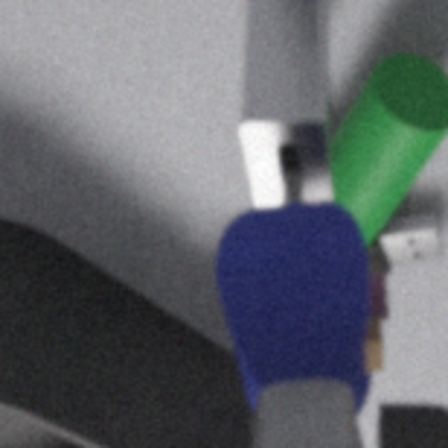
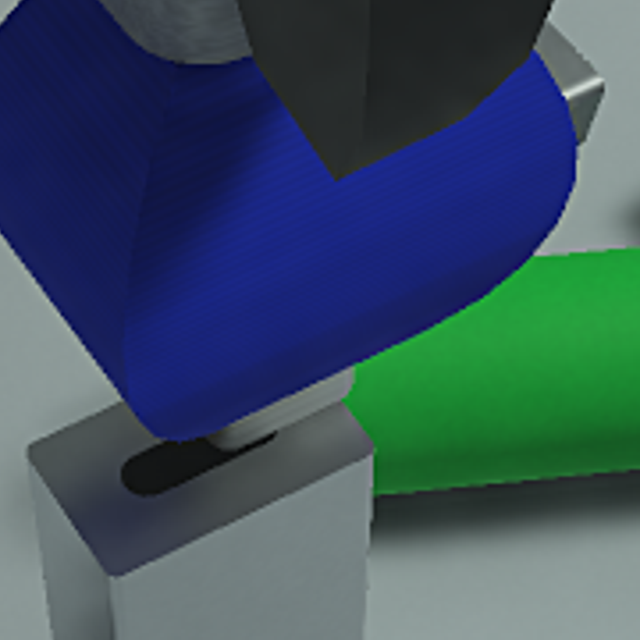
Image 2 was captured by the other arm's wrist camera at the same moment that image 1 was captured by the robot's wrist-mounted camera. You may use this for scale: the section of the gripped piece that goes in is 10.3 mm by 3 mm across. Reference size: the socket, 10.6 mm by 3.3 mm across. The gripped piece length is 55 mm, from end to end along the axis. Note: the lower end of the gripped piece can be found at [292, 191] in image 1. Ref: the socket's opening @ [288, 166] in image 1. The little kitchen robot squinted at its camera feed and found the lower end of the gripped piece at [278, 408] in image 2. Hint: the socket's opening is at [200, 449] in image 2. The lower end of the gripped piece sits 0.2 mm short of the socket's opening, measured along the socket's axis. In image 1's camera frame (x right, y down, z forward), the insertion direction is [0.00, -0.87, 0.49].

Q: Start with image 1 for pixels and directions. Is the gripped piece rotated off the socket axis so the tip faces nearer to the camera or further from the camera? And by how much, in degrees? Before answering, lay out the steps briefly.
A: If it were straight, the gripped piece would be seen about 53° from end-on
It's seen about 53° from end-on
Its rear end leans 53 - 53 = 0°
Answer: 0 degrees

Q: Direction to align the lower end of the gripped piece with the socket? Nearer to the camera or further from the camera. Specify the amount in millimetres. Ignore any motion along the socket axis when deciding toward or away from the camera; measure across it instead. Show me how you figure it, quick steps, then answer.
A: Image 1: tip at [292, 191], socket at [288, 166]
Image 2: tip at [278, 408], socket at [200, 449]
Let g be the gap along the axis, d the offset away from image 1's camera, and s the offset to the right in image 1
s ≈ 0.6 mm
In image 1 it looks 3.6 mm out along the axis: 0.79 g + 0.62 d = 3.6
In image 2 it looks 4.9 mm across the axis (right is positive): 0.93 d - 0.37 s = 4.9
Solving: g = 0.2 mm, d = 5.5 mm
Answer: 5.5 mm nearer
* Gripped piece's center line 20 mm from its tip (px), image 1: [300, 309]
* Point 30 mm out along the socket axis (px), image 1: [286, 354]
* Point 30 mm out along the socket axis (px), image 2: [184, 98]
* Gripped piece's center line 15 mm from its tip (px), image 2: [269, 236]
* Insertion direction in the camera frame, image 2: [-0.01, 0.52, 0.85]
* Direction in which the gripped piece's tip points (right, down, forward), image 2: [0.02, 0.56, 0.83]
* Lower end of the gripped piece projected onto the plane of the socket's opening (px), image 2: [278, 411]
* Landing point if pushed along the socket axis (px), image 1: [292, 190]

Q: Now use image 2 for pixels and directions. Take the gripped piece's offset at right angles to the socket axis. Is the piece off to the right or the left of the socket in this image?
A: The right
